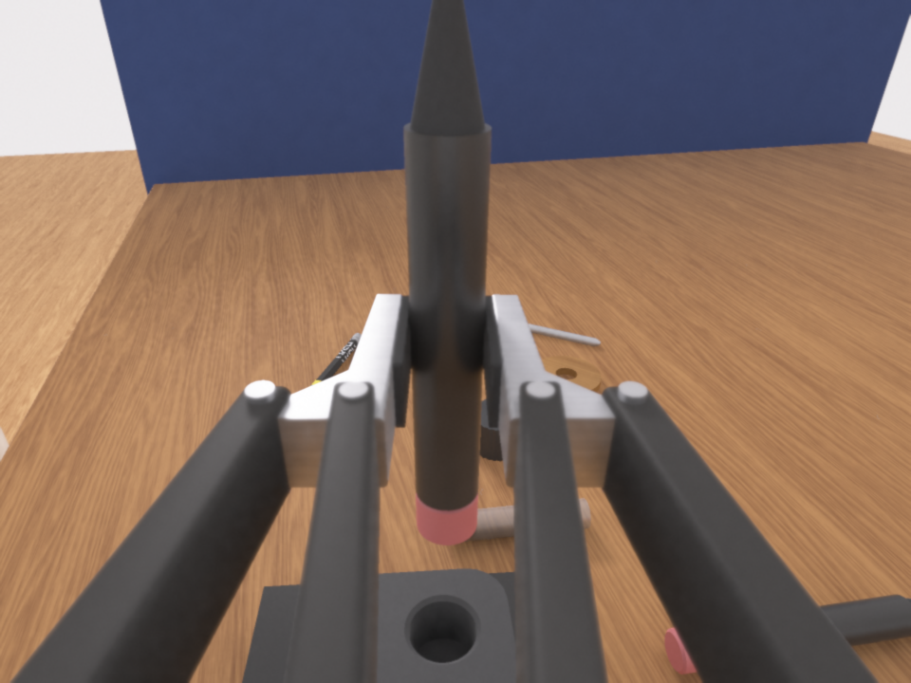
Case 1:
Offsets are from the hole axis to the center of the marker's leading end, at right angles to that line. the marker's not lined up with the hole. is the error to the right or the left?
to the right
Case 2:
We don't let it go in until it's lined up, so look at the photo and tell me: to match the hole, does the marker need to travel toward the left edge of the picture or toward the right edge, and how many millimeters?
Toward the left edge, 1 mm
